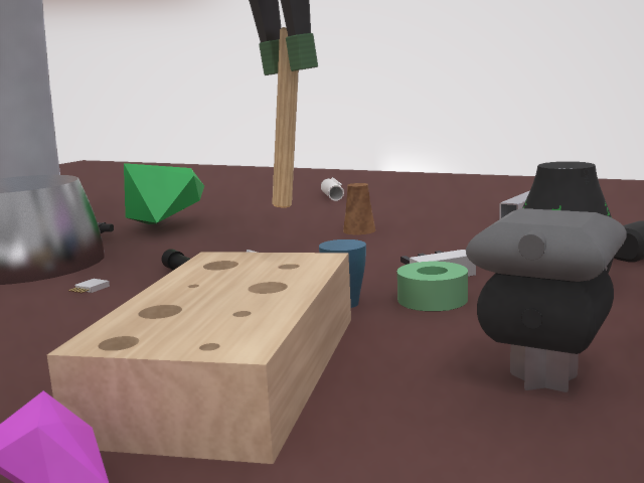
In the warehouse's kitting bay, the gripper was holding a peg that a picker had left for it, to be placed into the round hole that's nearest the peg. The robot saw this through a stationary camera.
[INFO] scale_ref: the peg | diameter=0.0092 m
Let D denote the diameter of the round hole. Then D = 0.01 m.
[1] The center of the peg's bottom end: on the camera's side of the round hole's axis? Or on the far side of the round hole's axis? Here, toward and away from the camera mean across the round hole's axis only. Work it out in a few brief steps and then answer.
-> Leading end at (281, 206), round hole at (288, 266)
Gap along the axis ≈ 27.8 mm
Pushed straight in, it lands at (285, 263)
Its miss has a component of 3.2 px away from the camera
Scale that way ≈ 0.55 px/mm
Offset = 3.2 / 0.55 = 5.8 mm
Answer: far side
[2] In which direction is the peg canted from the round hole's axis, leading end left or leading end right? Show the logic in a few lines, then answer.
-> Leading end at (281, 206)
50 mm back along its center line: (287, 97)
If it were straight, that would be at (275, 97)
The difference has a component of 12.1 px right
At about 2.22 px/mm, that's 12.1 / 2.22 = 5.5 mm
Its back end leans asin(5.5 / 50) = 6° that way, so its leading end points left
Answer: left
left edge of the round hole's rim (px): (278, 266)
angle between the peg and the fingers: 12°
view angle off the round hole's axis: 75°
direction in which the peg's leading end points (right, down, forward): [-0.06, 0.97, 0.25]
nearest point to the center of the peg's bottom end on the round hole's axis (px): (285, 208)
